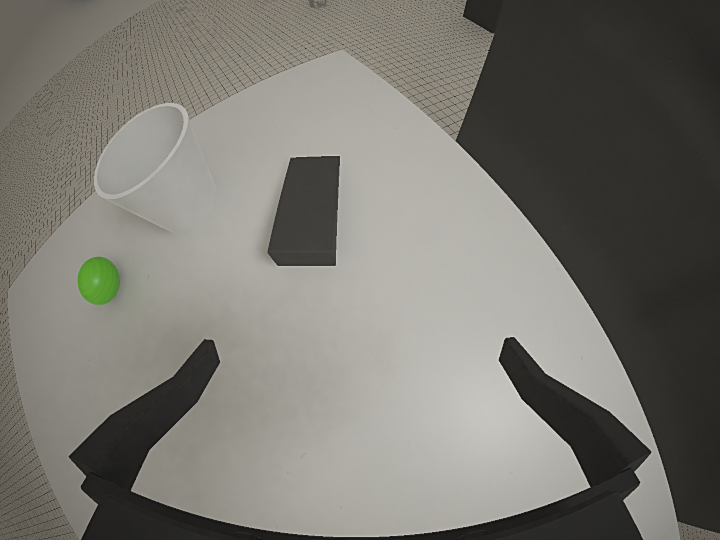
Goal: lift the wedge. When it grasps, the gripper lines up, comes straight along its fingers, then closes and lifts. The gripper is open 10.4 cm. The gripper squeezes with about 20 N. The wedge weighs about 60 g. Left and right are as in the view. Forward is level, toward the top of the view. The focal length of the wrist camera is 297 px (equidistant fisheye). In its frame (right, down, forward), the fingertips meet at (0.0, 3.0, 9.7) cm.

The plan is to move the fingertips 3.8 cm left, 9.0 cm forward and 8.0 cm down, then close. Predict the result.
It's held firmly, and lifts cleanly.

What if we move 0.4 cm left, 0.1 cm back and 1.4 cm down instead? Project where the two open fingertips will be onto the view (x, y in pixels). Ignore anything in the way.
(222, 355) and (476, 355)

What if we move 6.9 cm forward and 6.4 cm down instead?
(275, 244) and (442, 243)

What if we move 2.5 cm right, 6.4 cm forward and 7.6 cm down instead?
(316, 258) and (473, 257)

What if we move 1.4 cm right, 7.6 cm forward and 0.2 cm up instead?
(272, 169) and (505, 173)

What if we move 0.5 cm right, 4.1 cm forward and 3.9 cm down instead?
(267, 275) and (468, 274)

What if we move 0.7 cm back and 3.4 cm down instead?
(248, 371) and (469, 369)

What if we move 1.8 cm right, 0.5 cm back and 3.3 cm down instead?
(285, 369) and (505, 361)

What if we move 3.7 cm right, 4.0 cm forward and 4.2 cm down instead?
(329, 280) and (518, 278)
